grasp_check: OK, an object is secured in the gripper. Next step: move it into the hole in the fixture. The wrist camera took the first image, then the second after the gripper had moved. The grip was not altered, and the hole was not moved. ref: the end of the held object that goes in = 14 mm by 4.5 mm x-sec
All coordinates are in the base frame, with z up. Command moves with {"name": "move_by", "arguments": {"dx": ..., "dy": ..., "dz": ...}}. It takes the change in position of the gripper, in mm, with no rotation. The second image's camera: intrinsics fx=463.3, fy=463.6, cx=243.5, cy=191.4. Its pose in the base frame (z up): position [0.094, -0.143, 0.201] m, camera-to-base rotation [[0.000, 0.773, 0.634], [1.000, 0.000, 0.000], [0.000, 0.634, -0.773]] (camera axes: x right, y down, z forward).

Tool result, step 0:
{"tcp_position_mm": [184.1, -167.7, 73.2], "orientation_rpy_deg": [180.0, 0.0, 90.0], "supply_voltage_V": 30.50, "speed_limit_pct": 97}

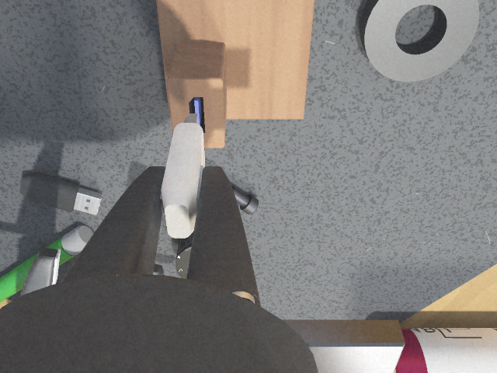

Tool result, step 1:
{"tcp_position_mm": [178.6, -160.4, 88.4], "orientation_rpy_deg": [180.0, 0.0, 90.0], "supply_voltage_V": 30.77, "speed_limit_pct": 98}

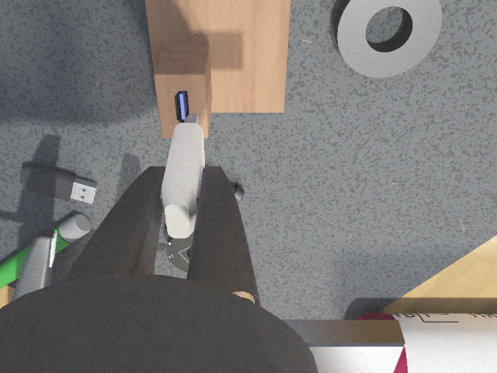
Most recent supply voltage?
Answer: 30.77 V
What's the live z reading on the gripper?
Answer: 88.4
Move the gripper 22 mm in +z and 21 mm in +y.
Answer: {"name": "move_by", "arguments": {"dx": 0.0, "dy": 21.0, "dz": 22.0}}
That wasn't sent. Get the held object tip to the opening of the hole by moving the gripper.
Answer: {"name": "move_by", "arguments": {"dx": 5.3, "dy": -6.6, "dz": -25.5}}
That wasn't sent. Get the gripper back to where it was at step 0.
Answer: {"name": "move_by", "arguments": {"dx": 5.5, "dy": -7.3, "dz": -15.2}}
